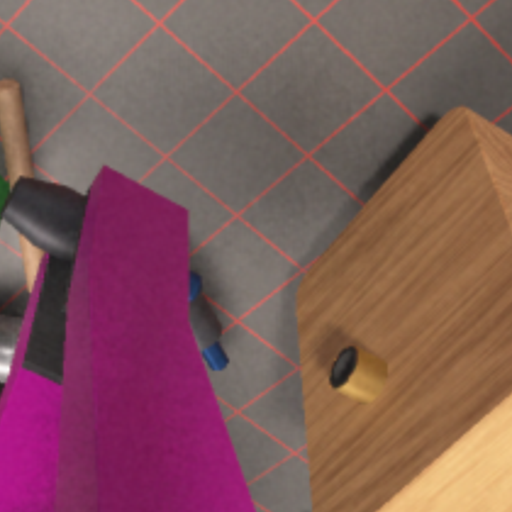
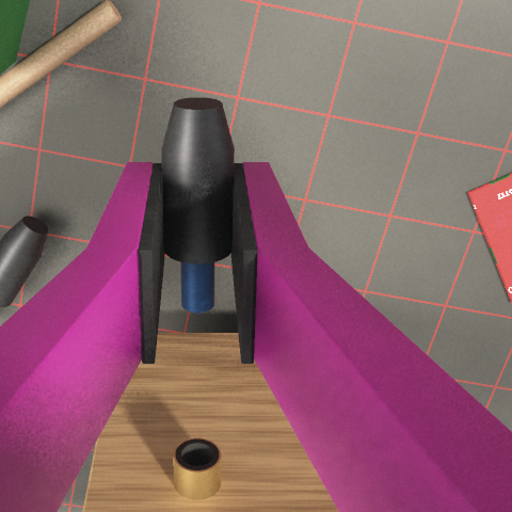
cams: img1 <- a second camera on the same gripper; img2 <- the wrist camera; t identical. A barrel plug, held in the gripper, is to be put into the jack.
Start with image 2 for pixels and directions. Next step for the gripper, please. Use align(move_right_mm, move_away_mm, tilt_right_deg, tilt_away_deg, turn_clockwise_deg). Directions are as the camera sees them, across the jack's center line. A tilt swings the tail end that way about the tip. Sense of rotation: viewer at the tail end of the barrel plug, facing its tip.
align(-0.1, 0.1, 0, 0, 0)
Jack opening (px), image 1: [343, 366]
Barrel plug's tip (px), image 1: [196, 291]
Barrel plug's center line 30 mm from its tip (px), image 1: [36, 208]
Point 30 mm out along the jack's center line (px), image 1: [199, 292]
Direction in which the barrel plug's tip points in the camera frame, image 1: [0.85, 0.44, 0.29]
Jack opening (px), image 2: [197, 454]
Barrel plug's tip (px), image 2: [197, 307]
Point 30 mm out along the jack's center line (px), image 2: [197, 311]
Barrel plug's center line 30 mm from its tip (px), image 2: [197, 133]
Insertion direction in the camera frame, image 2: [0.00, 0.93, 0.38]
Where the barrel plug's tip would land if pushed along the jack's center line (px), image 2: [197, 454]
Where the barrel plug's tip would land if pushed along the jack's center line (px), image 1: [343, 366]
